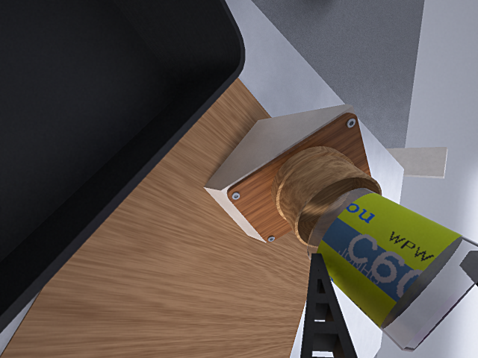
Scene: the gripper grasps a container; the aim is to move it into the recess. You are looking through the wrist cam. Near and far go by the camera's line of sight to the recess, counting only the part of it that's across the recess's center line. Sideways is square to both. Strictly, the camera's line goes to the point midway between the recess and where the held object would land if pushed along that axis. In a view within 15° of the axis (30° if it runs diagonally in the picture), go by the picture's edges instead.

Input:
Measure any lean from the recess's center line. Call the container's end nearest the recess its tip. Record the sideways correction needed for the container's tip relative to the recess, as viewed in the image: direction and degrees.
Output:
Right, 13°
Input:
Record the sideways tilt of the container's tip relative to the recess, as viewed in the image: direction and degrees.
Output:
Left, 13°
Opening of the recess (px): (339, 215)
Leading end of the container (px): (338, 225)
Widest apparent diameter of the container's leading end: 82 px
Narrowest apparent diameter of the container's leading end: 35 px
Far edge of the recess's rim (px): (355, 234)
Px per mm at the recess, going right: 1.8
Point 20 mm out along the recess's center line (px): (364, 242)
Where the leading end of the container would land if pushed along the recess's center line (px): (331, 217)
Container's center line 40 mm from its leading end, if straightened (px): (404, 299)
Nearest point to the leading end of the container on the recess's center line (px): (346, 223)
